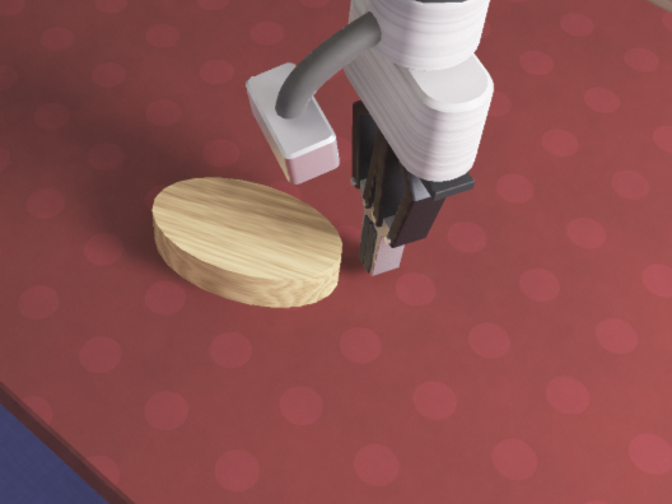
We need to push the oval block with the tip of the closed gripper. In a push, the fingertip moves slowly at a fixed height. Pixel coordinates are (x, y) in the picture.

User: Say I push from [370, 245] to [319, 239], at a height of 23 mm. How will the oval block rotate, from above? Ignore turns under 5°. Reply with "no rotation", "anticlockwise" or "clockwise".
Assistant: no rotation
